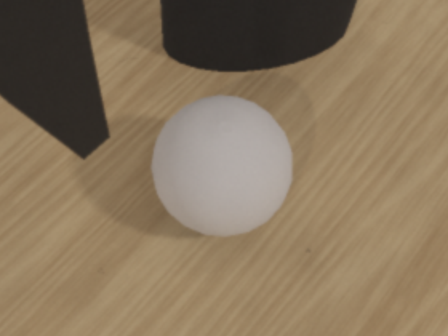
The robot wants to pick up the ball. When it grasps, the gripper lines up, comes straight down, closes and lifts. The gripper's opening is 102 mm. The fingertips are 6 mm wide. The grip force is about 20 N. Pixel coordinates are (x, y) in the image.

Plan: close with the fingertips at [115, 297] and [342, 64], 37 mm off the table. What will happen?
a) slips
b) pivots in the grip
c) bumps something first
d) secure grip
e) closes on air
a
